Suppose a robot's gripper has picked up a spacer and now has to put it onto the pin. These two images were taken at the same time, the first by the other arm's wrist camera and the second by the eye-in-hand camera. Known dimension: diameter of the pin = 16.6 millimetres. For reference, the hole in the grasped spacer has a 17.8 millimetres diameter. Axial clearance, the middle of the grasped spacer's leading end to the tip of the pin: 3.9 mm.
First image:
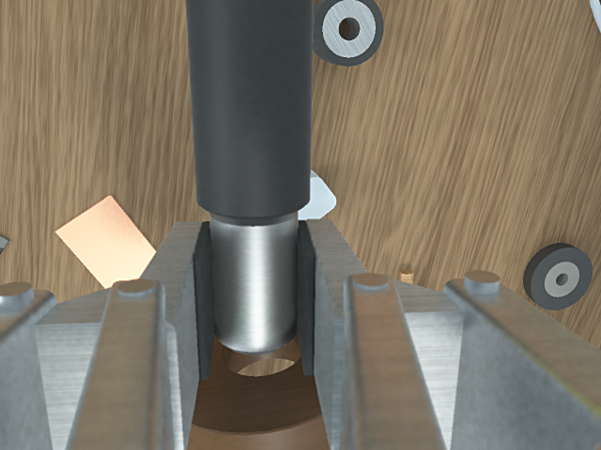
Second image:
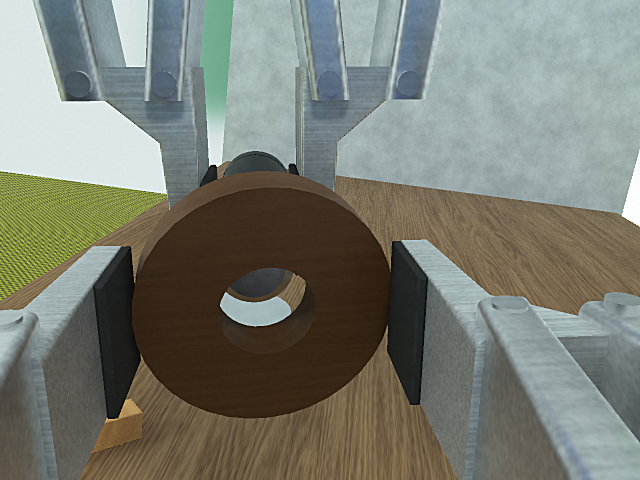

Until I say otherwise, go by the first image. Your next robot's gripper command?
Swing the spacer's rear end 7 degrees left and 5 degrees to the near side, pivoting on its leading end. Move the spacer 1 mm left and 2 mm to the near side. Then guide it straight on.
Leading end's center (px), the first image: (263, 347)
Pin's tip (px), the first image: (256, 337)
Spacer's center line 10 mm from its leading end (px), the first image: (269, 384)
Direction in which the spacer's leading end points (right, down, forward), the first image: [-0.10, -0.90, -0.43]
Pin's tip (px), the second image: (253, 268)
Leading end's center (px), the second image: (261, 287)
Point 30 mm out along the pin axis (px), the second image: (252, 339)
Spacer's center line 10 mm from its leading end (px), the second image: (268, 312)
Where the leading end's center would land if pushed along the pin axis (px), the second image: (261, 279)
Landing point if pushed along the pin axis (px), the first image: (262, 331)
